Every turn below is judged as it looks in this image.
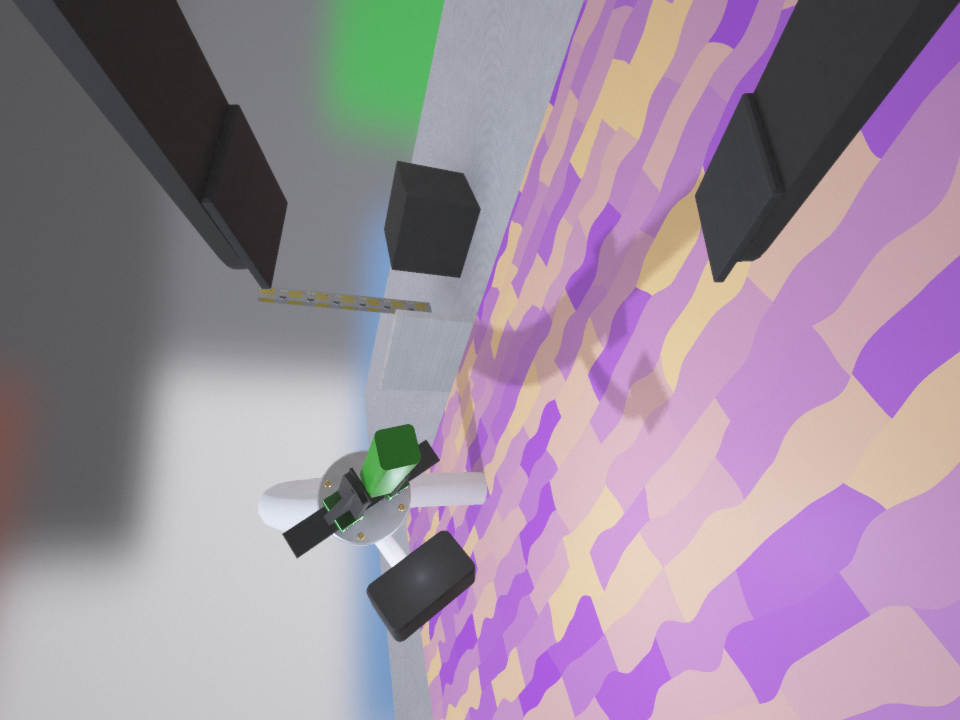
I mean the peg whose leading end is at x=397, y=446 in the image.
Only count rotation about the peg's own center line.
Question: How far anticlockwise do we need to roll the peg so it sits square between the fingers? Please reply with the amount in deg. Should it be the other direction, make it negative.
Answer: +20.8

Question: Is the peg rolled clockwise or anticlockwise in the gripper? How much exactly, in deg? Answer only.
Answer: clockwise, 20.8 deg
